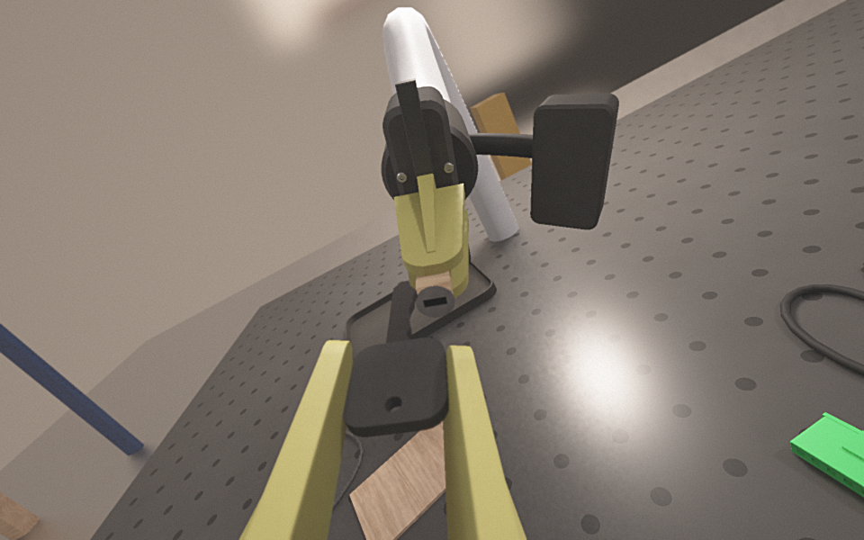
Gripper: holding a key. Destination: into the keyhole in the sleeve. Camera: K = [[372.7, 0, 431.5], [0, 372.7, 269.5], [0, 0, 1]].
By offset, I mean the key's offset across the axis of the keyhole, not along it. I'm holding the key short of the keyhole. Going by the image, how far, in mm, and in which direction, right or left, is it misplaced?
10 mm, left
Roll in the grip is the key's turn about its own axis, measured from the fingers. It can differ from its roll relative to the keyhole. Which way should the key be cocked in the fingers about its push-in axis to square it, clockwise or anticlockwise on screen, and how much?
clockwise, 16°
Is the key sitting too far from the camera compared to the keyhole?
No
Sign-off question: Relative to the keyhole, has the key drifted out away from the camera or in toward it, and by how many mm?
In toward the camera, 8 mm
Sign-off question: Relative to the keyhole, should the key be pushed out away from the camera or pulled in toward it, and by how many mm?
Out away from the camera, 8 mm
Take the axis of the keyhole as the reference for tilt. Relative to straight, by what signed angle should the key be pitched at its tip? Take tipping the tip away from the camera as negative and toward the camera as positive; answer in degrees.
-2°
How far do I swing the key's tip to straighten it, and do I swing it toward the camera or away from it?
2°, away from the camera
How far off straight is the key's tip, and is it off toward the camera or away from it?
2°, toward the camera
